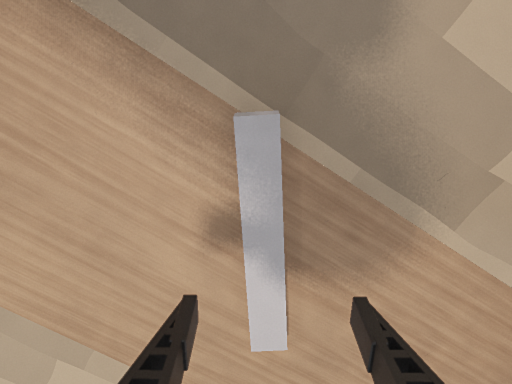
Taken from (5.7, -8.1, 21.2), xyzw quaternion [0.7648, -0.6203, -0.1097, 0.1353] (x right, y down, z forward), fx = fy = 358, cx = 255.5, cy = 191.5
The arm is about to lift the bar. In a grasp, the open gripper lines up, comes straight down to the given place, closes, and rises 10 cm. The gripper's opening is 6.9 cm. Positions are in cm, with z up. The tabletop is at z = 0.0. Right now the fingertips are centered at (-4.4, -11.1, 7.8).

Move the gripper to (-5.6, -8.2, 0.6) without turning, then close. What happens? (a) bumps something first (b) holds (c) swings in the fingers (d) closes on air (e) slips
a

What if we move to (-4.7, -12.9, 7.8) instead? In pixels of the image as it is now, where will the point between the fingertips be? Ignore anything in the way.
(311, 321)

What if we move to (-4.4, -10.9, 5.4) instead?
(268, 277)
